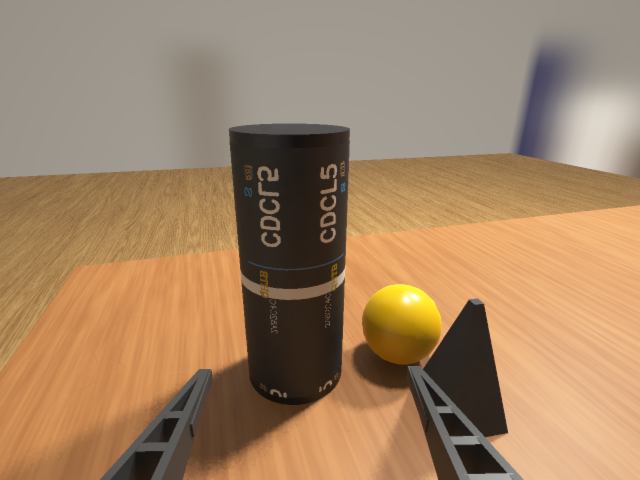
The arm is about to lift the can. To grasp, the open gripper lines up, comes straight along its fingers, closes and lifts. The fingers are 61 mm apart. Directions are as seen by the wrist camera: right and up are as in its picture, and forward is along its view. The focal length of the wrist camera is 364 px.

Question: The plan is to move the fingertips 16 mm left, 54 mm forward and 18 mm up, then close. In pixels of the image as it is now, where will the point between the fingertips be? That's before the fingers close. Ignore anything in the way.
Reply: [279, 292]

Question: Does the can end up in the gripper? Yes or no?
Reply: No

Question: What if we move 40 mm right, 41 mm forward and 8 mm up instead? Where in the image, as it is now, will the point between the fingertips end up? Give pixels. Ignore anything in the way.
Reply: [405, 318]

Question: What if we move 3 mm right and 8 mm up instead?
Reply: [320, 348]

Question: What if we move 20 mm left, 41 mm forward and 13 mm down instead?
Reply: [265, 368]

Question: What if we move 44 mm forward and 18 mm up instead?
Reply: [312, 295]

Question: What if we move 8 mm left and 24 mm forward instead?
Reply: [291, 349]

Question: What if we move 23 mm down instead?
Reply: [310, 446]

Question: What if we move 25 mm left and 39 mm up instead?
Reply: [231, 247]

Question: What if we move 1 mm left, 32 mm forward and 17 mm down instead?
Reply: [310, 387]
